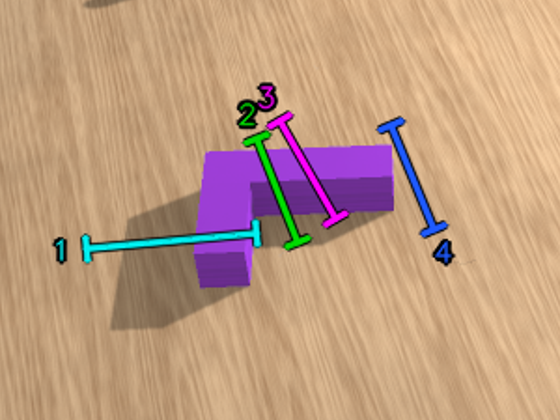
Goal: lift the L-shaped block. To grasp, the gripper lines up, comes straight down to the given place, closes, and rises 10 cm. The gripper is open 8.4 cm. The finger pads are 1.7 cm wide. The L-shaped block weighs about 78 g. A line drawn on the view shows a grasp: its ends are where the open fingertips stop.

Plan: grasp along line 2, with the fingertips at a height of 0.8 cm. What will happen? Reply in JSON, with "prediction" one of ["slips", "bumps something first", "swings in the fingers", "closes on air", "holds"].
{"prediction": "holds"}
